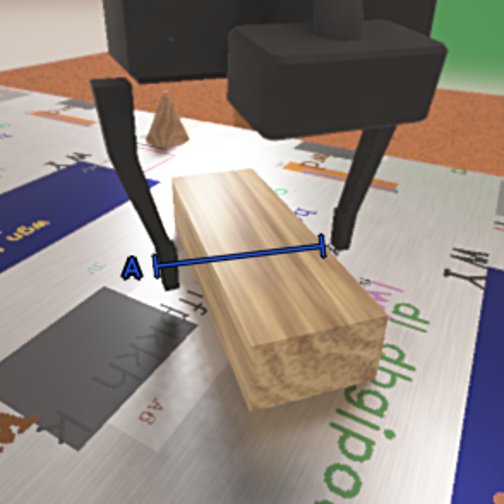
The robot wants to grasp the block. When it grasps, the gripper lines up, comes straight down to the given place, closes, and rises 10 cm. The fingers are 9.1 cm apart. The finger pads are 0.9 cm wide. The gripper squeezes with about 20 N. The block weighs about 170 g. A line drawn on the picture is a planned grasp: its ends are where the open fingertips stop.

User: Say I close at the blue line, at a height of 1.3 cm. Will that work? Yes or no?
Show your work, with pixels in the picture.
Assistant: Open fingertips: (156, 266) and (322, 246)
Way in: clear.
The fingers overlap it by 2.0 cm from their tips.
Width at the pads: 5.5 cm
Once gripped, the pads press on it about 5° from head-on.
Weight: about 170 g
Center of mass: (251, 256), 0.7 cm horizontally from the middle of where it's gripped
The pads can hold that.
Answer: Yes
